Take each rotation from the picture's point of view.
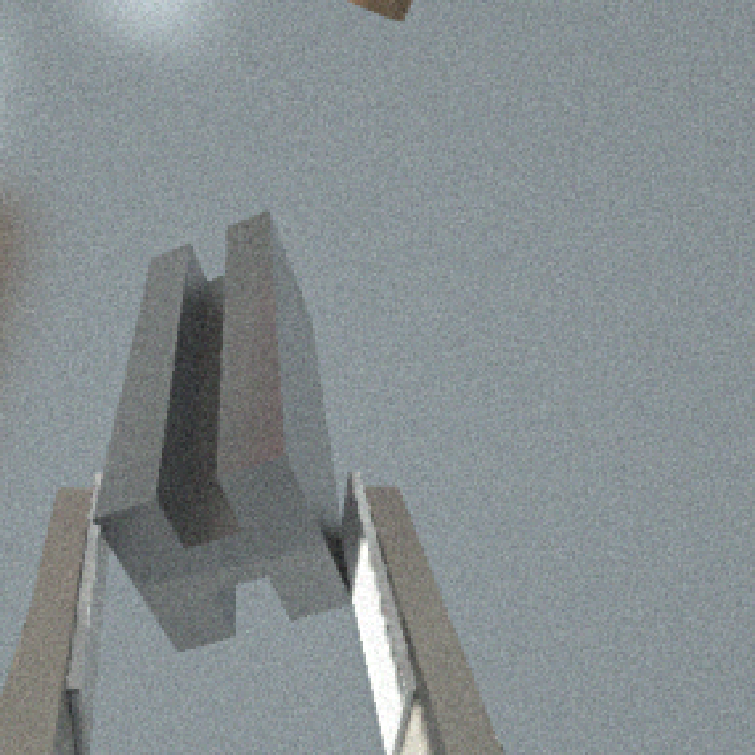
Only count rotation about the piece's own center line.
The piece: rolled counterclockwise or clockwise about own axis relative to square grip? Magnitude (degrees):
Counterclockwise, 24°
